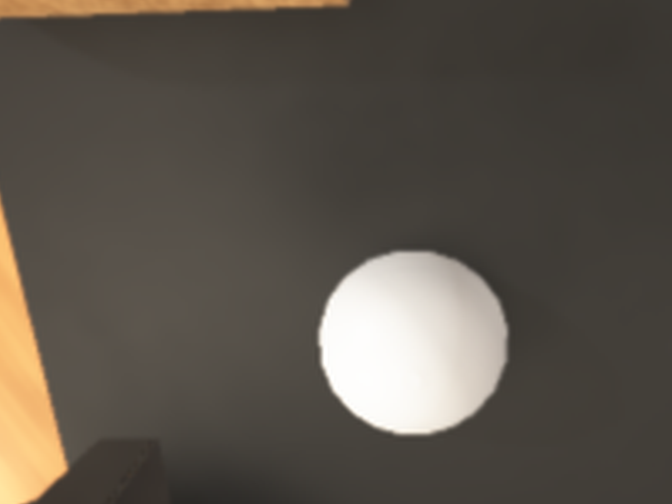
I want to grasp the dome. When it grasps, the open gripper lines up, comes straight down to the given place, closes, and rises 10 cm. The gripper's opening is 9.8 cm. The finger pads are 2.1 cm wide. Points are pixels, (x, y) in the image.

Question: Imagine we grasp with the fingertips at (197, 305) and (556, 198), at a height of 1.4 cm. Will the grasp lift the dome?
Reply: No.
